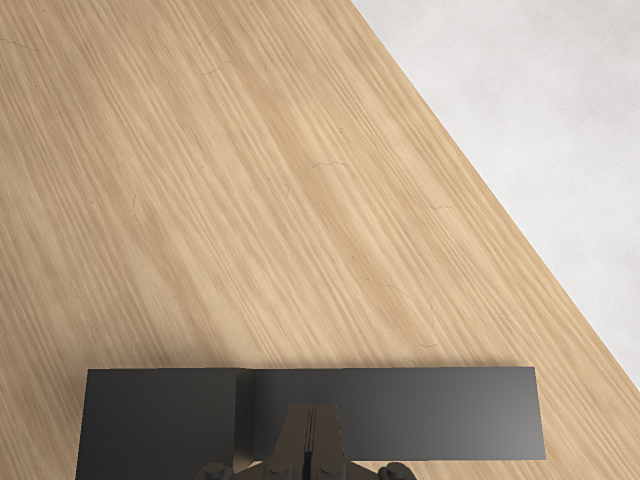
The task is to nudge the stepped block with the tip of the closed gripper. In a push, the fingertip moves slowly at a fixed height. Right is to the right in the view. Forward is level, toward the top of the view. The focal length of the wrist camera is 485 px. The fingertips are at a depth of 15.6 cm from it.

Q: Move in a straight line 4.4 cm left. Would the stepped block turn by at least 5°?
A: No.

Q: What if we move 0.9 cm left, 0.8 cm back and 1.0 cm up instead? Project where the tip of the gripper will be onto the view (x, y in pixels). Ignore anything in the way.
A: [282, 462]

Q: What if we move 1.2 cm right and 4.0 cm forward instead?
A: [349, 308]
